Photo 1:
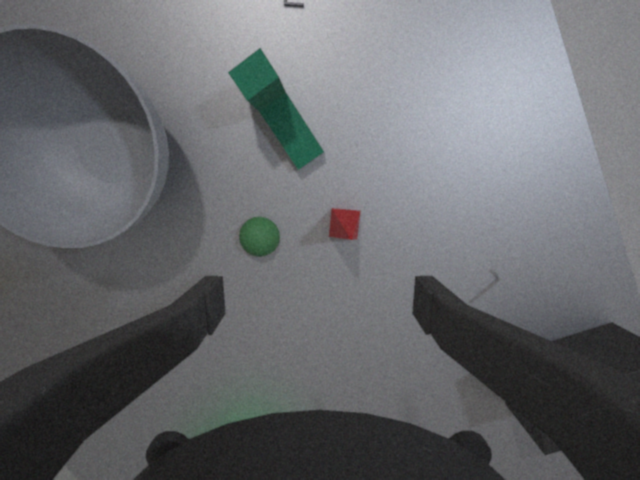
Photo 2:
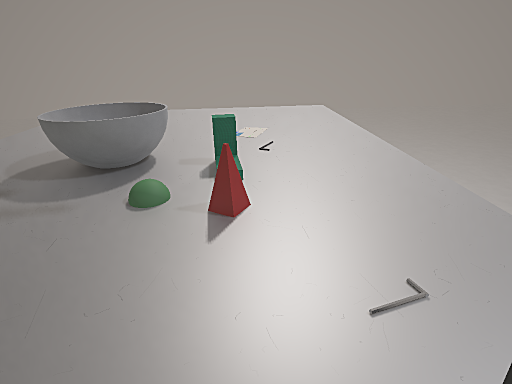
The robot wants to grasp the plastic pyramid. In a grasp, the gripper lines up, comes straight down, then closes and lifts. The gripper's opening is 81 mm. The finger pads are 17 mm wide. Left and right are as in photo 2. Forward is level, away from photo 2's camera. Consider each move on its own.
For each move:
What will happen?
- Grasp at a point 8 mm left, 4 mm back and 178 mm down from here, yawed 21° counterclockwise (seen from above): A finger catches its edge, and pushes it aside.
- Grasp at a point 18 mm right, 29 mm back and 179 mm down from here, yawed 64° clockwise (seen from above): It's held firmly, and lifts cleanly.
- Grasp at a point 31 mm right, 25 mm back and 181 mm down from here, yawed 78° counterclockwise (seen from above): It's held firmly, and lifts cleanly.
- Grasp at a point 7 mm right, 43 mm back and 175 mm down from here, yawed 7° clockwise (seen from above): The fingers miss it, and close on air.
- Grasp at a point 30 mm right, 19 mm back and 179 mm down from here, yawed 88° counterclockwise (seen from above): It's held firmly, and lifts cleanly.
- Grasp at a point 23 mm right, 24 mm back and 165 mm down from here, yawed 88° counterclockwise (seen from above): It's held firmly, and lifts cleanly.
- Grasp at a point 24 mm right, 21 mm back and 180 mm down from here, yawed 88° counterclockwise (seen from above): It's held firmly, and lifts cleanly.
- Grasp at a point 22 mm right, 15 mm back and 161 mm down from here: It's held firmly, and lifts cleanly.
